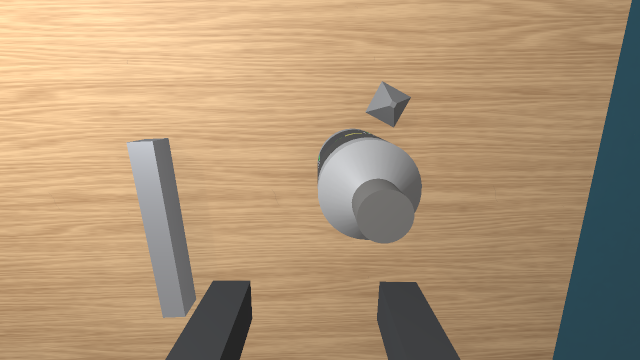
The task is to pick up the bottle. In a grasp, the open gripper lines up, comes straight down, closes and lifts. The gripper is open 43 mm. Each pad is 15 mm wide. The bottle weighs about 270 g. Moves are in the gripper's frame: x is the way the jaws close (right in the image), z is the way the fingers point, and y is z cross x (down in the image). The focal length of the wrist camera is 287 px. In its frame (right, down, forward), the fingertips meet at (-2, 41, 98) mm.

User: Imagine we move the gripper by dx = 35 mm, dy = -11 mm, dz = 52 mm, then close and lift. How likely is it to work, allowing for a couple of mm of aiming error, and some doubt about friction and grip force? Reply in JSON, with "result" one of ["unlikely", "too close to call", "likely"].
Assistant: {"result": "likely"}

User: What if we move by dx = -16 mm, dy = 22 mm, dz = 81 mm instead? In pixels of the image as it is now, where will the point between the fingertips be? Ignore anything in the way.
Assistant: (290, 246)

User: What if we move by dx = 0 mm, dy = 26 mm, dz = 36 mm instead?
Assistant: (314, 297)

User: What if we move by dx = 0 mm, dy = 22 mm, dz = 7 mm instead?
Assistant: (314, 336)

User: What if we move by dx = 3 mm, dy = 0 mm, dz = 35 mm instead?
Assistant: (322, 249)

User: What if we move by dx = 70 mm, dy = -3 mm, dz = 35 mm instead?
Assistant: (467, 244)

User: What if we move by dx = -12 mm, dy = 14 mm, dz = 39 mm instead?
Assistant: (289, 271)
